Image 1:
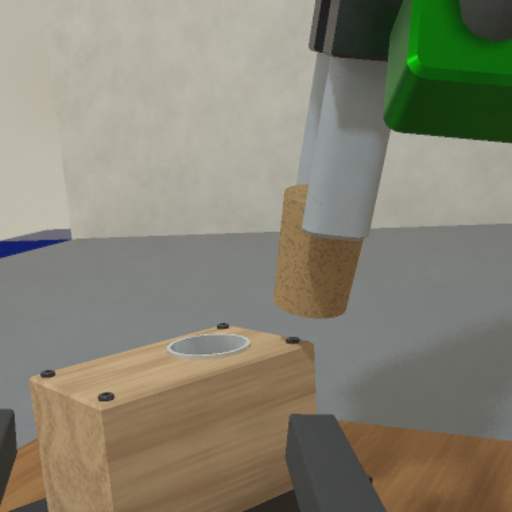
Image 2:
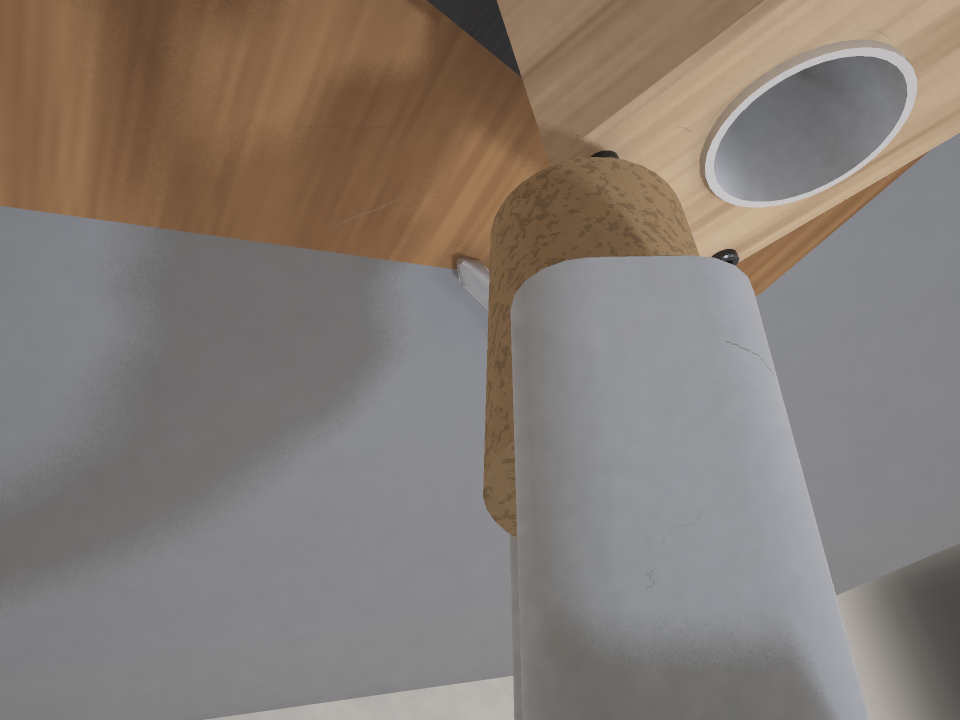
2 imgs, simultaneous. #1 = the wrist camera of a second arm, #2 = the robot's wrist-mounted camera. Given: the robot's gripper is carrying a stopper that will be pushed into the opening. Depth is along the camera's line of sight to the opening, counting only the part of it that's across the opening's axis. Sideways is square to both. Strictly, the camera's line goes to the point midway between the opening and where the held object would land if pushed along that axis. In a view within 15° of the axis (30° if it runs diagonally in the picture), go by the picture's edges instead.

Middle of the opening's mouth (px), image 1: (208,344)
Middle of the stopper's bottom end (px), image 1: (309,303)
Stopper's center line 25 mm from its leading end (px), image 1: (320,238)
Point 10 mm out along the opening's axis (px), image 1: (206,318)
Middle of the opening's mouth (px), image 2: (808,136)
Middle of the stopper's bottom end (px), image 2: (586,238)
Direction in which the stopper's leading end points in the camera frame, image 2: [-0.01, -0.75, 0.66]
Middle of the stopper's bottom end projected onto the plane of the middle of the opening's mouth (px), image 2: (562,167)
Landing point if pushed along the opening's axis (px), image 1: (310,338)
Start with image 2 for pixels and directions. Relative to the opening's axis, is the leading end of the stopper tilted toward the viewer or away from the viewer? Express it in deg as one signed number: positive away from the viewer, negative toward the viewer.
15
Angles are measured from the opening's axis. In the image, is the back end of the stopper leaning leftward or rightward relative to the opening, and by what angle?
Leftward, 4°
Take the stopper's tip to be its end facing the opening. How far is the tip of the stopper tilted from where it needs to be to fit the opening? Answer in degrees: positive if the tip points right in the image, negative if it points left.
+4°
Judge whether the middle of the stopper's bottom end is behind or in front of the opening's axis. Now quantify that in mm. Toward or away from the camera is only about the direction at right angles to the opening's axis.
In front, 19.3 mm
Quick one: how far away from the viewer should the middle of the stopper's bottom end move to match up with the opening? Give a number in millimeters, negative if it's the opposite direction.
19.3
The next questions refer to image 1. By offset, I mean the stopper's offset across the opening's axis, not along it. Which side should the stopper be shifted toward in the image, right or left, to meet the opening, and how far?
Left, 38.6 mm
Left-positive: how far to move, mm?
38.6 mm
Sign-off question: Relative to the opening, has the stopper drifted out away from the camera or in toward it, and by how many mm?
In toward the camera, 1.4 mm
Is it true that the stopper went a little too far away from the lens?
No
